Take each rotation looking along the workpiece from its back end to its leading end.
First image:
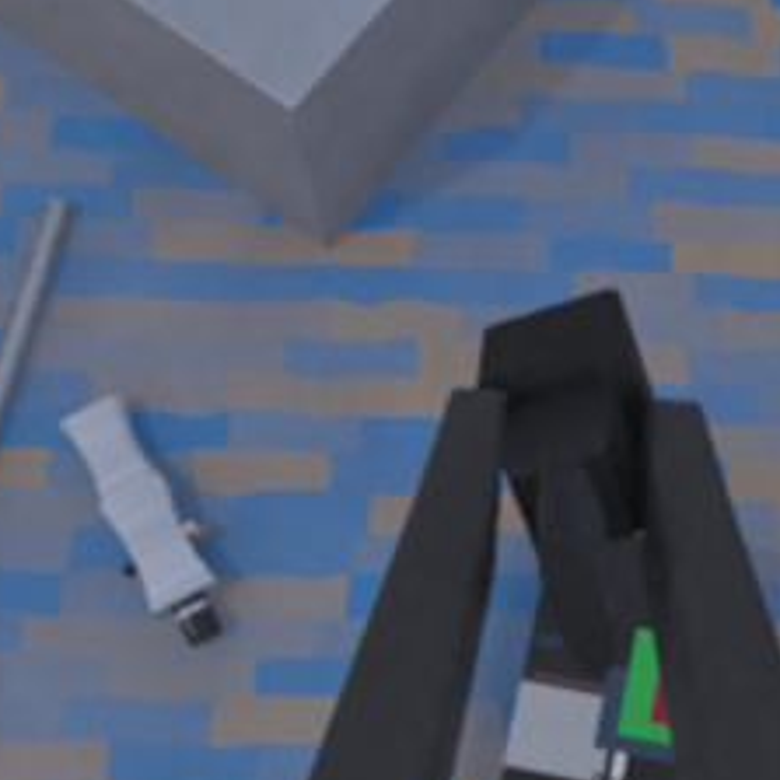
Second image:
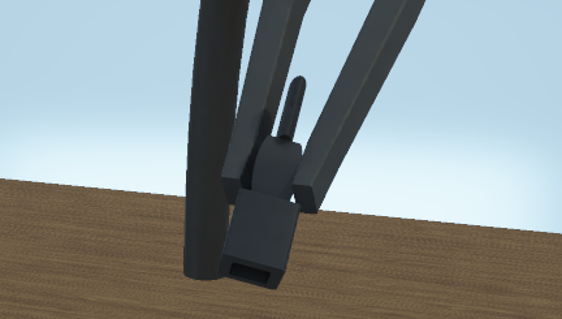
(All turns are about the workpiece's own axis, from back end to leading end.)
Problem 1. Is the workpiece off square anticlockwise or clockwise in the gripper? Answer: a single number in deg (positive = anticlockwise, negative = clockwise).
22
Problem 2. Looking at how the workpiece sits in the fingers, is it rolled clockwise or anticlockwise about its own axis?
anticlockwise
